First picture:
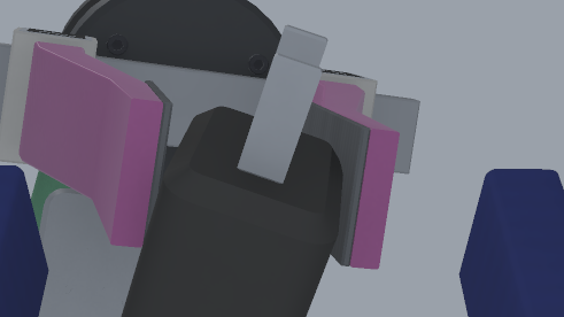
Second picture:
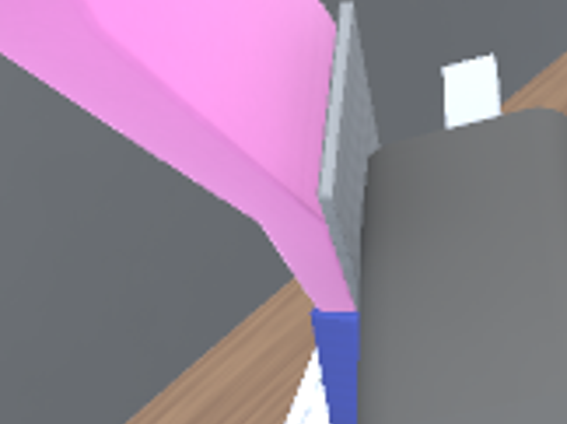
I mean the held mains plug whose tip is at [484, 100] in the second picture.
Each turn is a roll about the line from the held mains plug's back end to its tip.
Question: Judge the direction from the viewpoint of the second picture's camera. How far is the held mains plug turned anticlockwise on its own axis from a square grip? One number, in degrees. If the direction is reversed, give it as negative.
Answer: 17
